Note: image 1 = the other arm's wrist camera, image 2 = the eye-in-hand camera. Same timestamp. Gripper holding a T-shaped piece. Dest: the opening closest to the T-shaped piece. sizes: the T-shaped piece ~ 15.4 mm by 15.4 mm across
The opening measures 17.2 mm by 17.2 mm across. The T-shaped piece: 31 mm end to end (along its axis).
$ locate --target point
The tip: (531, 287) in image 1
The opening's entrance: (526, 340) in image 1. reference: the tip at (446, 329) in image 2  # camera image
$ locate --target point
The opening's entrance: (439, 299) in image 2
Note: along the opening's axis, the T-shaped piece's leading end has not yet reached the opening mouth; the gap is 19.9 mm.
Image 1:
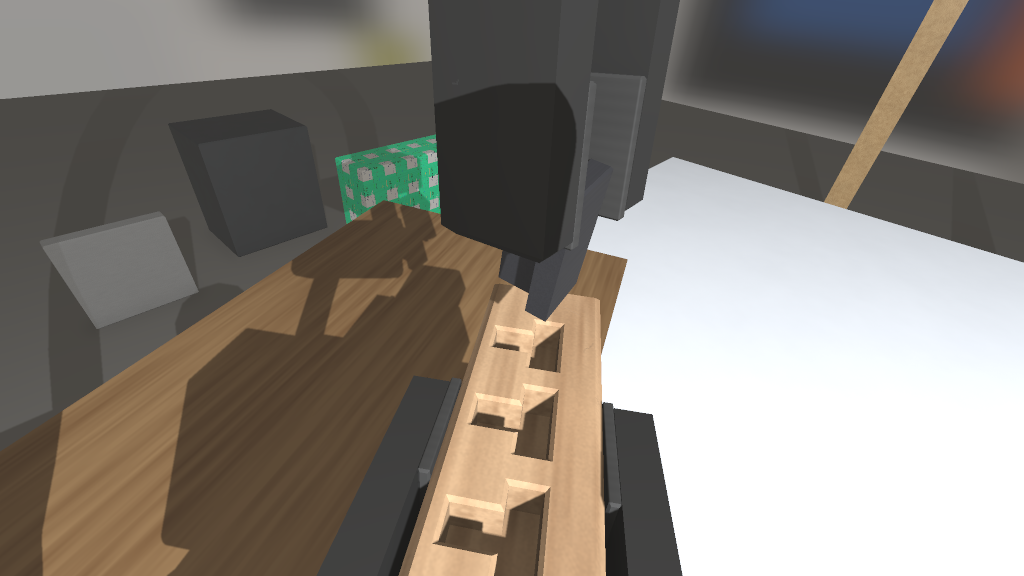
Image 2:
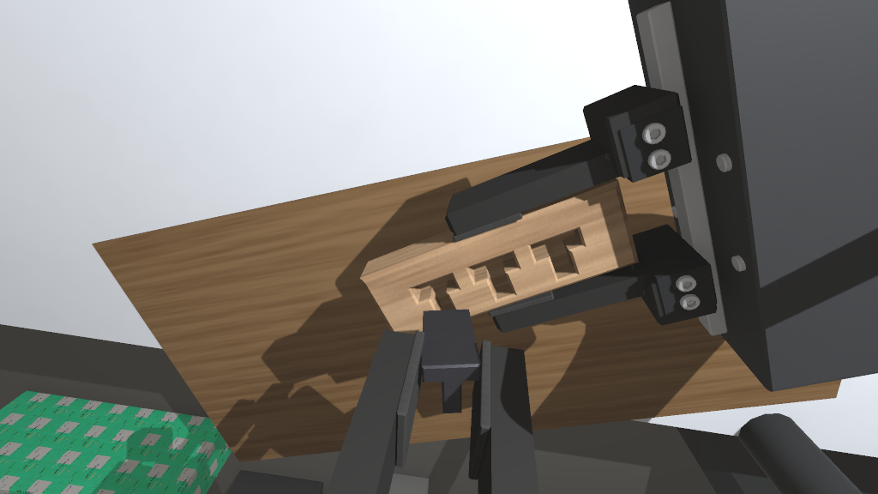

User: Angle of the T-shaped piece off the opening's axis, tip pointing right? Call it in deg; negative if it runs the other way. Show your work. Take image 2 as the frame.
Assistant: Tip at (446, 329)
30 mm back along its center line: (451, 388)
If it were straight, that would be at (442, 399)
The difference has a component of 8.7 px right
At about 3.74 px/mm, that's 8.7 / 3.74 = 2.3 mm
Its rear end leans asin(2.3 / 30) = 4° that way, so its tip points left
Answer: -4
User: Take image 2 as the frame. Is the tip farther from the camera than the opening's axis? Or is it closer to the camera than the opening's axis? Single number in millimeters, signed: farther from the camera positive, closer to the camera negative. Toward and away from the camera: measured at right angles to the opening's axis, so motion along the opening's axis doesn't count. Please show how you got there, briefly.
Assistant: Image 2: tip at (446, 329), opening at (439, 299)
Image 1: tip at (531, 287), opening at (526, 340)
Let g be the gap along the axis, d the offset away from image 2's camera, and s the offset to the right in image 2
s ≈ 3.3 mm
In image 2 it looks 9.8 mm out along the axis: 0.55 g + 0.83 d - 0.02 s = 9.8
In image 1 it looks -0.4 mm across the axis (right is positive): -0.87 d - 0.5 s = -0.4
Solving: g = 20.1 mm, d = -1.4 mm
Answer: -1.4
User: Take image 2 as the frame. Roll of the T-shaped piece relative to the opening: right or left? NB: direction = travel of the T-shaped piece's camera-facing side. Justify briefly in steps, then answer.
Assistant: Across its tip, its midline runs from (425, 330) to (467, 328)
Matched to the opening, that would run from (427, 337) to (465, 321)
So it's rolled about 22° right
Answer: right
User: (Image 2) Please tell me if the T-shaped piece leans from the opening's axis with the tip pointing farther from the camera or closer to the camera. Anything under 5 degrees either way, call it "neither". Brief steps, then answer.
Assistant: Tip at (446, 329)
30 mm back along its center line: (451, 388)
If it were straight, that would be at (442, 399)
The difference has a component of 10.9 px closer to the camera
At about 2.74 px/mm, that's 10.9 / 2.74 = 4.0 mm
Its rear end leans asin(4.0 / 30) = 8° that way, so its tip points farther from the camera
Answer: farther
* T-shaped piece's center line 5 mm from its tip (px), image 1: (535, 271)
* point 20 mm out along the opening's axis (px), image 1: (534, 279)
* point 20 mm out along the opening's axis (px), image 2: (436, 332)
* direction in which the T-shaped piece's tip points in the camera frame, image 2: [-0.03, -0.31, 0.95]
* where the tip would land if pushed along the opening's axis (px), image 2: (448, 297)
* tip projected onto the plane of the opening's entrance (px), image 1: (524, 350)
